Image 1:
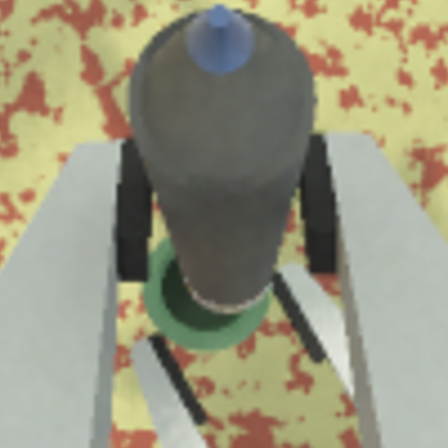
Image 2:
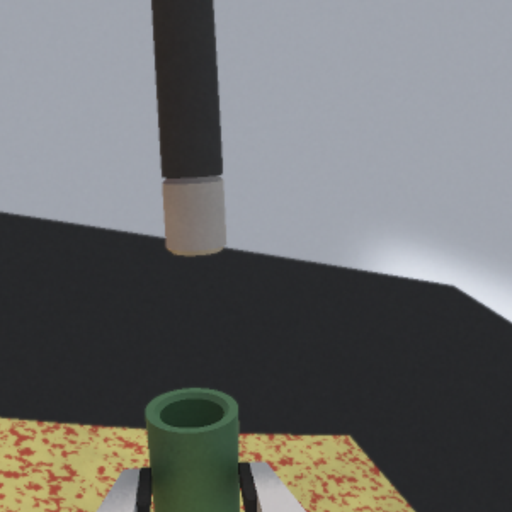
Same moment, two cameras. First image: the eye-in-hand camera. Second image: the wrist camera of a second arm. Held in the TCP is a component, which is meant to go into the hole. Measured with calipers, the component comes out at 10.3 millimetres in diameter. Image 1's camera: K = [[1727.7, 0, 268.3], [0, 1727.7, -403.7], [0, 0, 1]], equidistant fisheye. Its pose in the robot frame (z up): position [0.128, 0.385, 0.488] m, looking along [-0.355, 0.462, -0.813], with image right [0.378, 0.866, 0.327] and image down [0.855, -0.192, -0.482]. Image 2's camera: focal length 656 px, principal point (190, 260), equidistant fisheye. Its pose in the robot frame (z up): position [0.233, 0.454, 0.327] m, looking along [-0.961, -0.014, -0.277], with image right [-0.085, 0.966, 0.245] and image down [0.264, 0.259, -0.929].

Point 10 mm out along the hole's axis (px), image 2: (189, 359)
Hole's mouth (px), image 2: (191, 409)
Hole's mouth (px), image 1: (206, 287)
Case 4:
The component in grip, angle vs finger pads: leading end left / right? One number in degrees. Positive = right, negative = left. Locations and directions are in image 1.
0
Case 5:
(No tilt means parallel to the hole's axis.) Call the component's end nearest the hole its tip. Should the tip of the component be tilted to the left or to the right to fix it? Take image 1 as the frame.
The tip should be tilted to the left.
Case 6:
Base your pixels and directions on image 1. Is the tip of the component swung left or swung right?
It's swung right.
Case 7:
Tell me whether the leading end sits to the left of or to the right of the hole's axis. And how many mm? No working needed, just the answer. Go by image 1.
1.5 mm right
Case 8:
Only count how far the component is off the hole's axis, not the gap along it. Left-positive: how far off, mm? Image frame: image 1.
-1.5 mm
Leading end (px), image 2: (196, 250)
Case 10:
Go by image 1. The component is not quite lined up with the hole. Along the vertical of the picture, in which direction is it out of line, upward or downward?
Upward
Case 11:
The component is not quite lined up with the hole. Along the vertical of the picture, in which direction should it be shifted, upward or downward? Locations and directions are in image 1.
Downward
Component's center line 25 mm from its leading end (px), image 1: (227, 248)
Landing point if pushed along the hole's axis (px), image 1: (218, 273)
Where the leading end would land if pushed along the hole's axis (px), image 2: (203, 406)
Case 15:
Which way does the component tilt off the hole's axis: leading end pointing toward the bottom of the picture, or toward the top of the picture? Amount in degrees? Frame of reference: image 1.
4° down
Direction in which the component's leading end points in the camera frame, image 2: [0.06, 0.98, 0.19]
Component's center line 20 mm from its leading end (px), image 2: (190, 132)
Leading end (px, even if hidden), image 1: (228, 269)
